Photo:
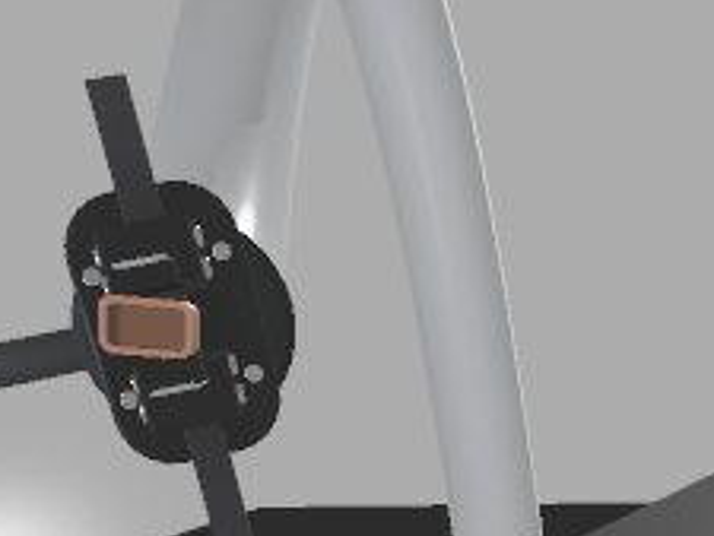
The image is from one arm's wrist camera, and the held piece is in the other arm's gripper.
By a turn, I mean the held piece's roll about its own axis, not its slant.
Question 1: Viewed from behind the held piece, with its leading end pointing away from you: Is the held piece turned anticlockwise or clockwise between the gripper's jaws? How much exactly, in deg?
16.4° anticlockwise
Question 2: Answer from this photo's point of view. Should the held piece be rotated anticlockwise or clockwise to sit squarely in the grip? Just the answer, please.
anticlockwise
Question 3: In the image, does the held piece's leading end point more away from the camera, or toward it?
toward
